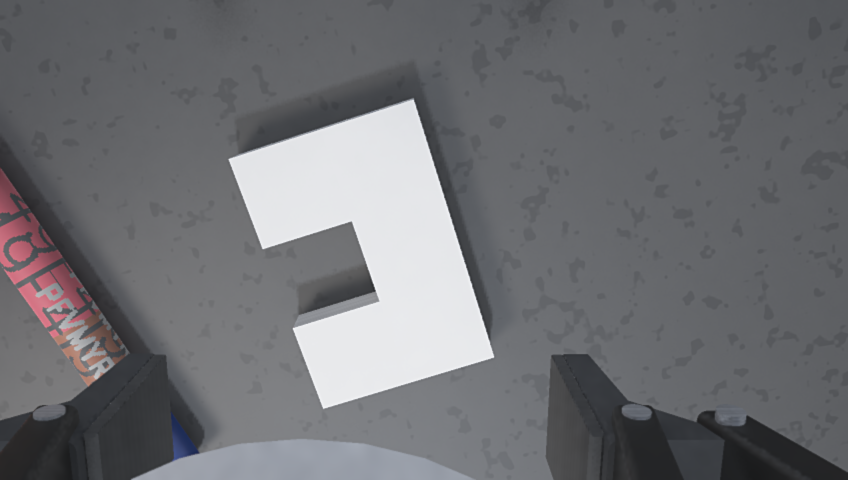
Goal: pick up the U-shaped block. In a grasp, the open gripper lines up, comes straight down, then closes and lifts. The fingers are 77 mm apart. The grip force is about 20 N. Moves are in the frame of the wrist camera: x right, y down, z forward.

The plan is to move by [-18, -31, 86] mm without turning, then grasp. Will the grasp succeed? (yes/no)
no
